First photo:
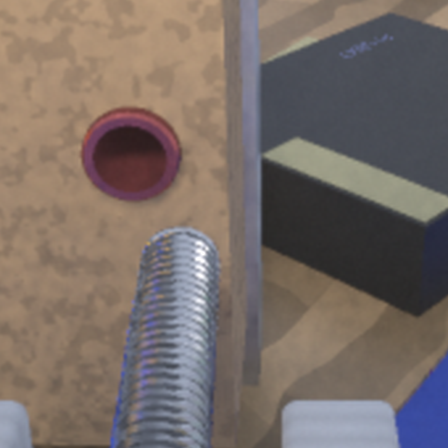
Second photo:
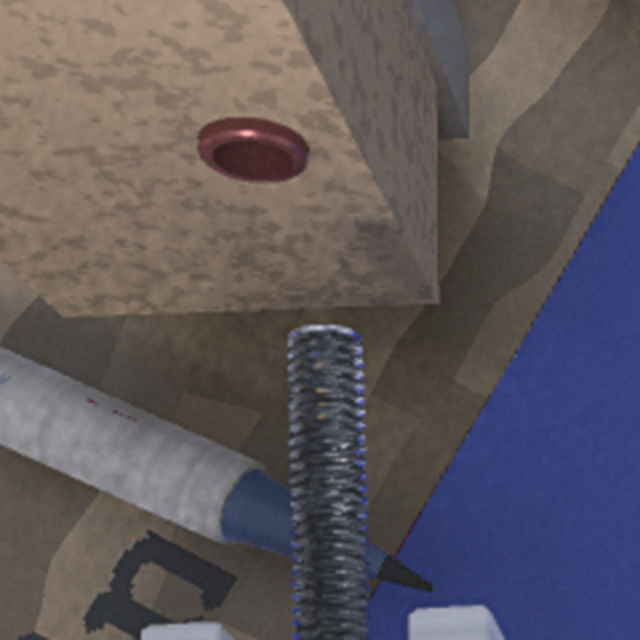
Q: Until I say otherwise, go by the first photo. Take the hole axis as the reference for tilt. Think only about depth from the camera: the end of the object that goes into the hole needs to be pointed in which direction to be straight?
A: Toward the camera
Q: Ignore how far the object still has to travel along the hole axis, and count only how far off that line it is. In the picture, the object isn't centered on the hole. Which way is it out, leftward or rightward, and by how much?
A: Rightward, 7.7 mm
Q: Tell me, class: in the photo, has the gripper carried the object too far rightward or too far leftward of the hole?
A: It has carried it too far rightward.
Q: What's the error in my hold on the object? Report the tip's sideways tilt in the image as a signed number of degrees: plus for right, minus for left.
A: -2°
